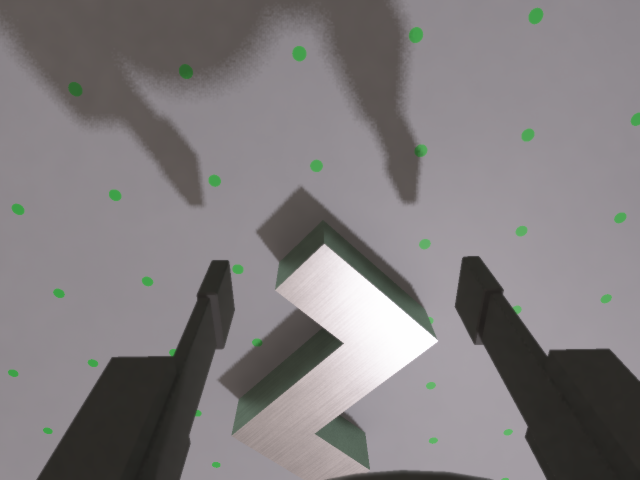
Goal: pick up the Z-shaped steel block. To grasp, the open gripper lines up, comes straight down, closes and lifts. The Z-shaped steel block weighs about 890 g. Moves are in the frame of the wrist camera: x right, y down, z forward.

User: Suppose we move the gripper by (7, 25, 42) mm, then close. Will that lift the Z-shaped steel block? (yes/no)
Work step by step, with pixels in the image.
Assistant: Open fingertips: (267, 331) and (444, 329)
Their height above the table: 11 mm
Way in: clear.
The fingers overlap it by 11 mm from their tips.
Width at the pads: 50 mm
Once gripped, the pads press on it about 20° from head-on.
Weight: about 890 g
Center of mass: (327, 373), 32 mm horizontally from the middle of where it's gripped
The pads can hold that.
Answer: yes
